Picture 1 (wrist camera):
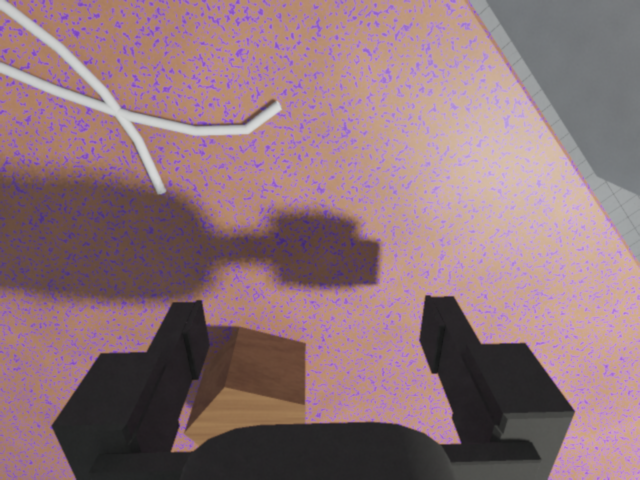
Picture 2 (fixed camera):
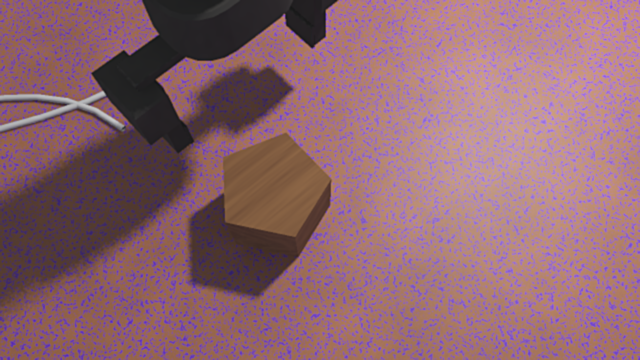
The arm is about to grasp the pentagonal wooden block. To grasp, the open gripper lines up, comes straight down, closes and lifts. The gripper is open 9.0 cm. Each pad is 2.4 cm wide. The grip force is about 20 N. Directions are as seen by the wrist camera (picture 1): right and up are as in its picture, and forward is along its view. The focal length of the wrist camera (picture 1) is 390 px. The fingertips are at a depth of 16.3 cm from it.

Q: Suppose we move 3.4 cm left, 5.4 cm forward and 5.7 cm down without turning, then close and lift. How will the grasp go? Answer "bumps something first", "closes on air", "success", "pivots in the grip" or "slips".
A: success
